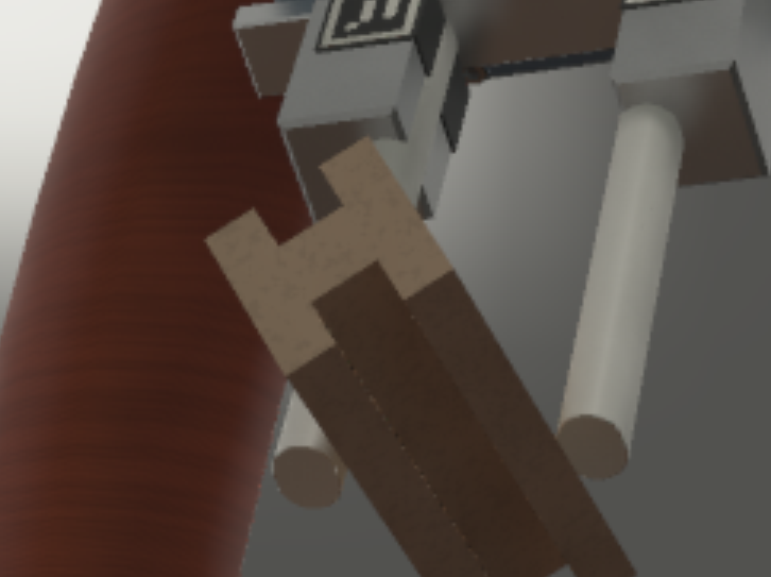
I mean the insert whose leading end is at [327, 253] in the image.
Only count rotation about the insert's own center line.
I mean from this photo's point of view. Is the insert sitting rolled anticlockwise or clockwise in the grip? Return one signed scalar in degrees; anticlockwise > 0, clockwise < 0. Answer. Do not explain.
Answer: 30

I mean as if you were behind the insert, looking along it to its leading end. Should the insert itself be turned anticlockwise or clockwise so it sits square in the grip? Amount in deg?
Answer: 30° anticlockwise

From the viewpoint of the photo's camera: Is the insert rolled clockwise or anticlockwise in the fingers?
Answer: Anticlockwise
